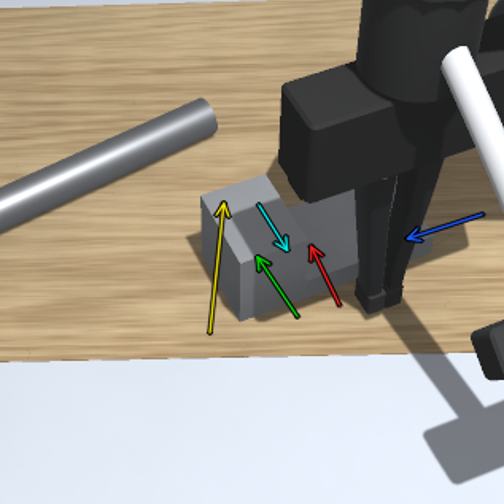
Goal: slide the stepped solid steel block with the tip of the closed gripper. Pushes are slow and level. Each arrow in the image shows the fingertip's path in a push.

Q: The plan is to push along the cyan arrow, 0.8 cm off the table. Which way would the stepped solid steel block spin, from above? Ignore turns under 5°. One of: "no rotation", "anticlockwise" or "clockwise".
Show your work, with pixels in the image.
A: The push goes from (258, 204) to (287, 250).
In the image, it goes mostly down.
The center of mass is at (290, 242). Projected to the push's height, it's at (289, 255).
The push's line passes through the center of mass.
Pushing down, through the center of mass, slides it with almost no turn.
Answer: no rotation
